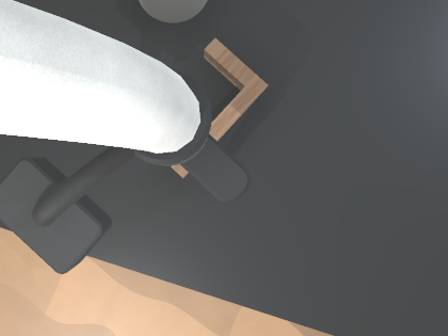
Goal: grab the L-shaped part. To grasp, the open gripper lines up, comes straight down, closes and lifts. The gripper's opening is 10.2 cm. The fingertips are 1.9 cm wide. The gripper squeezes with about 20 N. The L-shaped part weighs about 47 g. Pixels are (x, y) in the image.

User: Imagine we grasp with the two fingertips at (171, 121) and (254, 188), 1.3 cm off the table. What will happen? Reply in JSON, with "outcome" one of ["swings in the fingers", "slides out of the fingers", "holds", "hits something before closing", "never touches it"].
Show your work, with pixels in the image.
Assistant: Way in: clear.
The fingers overlap it by 1.7 cm from their tips.
Width at the pads: 1.6 cm
Once gripped, the pads press on it head-on.
Weight: about 47 g
Center of mass: (222, 108), 4.1 cm horizontally from the middle of where it's gripped
The pads can hold that.
Answer: {"outcome": "holds"}
